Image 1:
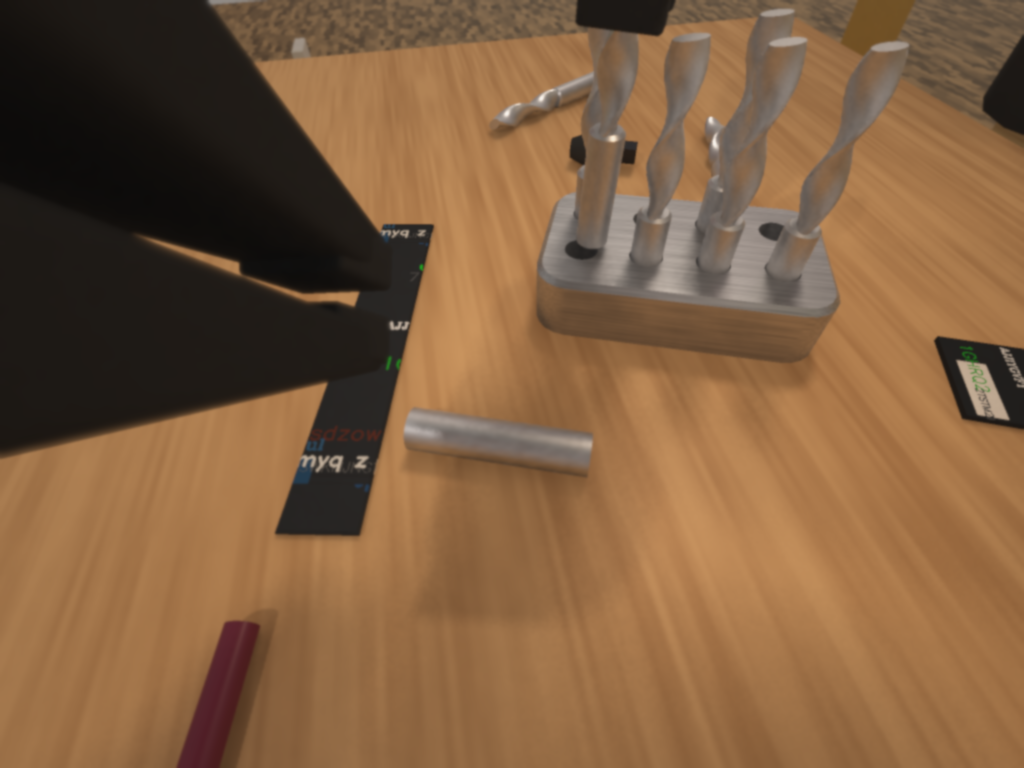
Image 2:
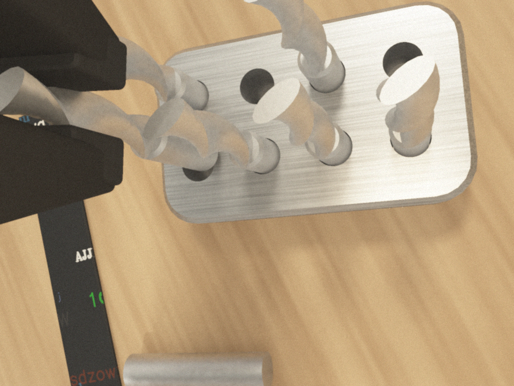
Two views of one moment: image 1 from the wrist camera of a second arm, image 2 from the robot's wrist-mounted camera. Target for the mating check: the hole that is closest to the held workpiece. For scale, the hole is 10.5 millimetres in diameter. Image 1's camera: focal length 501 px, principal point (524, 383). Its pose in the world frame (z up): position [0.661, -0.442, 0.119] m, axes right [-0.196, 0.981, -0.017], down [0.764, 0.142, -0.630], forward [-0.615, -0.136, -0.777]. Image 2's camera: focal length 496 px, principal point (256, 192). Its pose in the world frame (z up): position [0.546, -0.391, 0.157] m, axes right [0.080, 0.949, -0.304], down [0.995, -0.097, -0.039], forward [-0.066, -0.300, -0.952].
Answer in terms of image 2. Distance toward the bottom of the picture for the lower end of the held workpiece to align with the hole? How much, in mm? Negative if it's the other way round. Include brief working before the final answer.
Leading end at (203, 154), hole at (197, 164)
Gap along the axis ≈ 1.7 mm
Pushed straight in, it lands at (205, 155)
Its miss has a component of 10.3 px toward the top of the picture
Scale that way ≈ 3.35 px/mm
Offset = 10.3 / 3.35 = 3.1 mm
Answer: +3.1
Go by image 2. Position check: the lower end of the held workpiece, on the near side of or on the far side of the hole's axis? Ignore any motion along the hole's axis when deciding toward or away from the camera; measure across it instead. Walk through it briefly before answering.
Image 2: leading end at (203, 154), hole at (197, 164)
Image 1: leading end at (591, 241), hole at (581, 249)
Let g be the gap along the axis, d the offset away from image 2's camera, and s the offset downward in image 2
s ≈ -3.1 mm
In image 2 it looks -1.0 mm out along the axis: 0.42 g + 0.9 d + 0.02 s = -1.0
In image 1 it looks 2.6 mm out along the axis: 0.81 g + 0.24 d - 0.54 s = 2.6
Solving: g = 1.7 mm, d = -1.8 mm
Answer: near side
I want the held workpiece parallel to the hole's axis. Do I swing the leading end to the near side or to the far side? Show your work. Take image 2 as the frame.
Leading end at (203, 154)
50 mm back along its center line: (110, 126)
If it were straight, that would be at (100, 126)
The difference has a component of 8.7 px to the near side
At about 4.3 px/mm, that's 8.7 / 4.3 = 2.0 mm
Its tail end leans asin(2.0 / 50) = 2° that way, so its leading end points to the far side
Answer: near side
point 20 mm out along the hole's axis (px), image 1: (586, 191)
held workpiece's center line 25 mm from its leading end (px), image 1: (602, 166)
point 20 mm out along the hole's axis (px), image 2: (165, 156)
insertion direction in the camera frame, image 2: [0.30, 0.04, 0.95]
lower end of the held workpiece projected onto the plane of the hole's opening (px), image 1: (590, 246)
